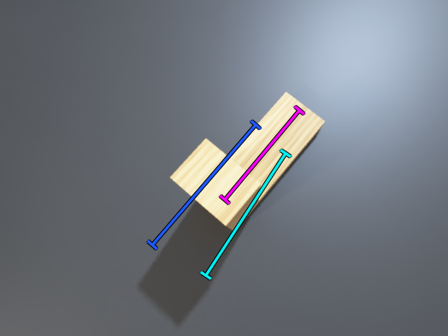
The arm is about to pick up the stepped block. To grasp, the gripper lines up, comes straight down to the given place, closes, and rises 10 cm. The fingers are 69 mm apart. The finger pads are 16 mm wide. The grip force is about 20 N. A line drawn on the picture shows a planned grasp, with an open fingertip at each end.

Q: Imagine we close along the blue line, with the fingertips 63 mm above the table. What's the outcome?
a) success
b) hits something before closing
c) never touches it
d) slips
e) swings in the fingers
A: a
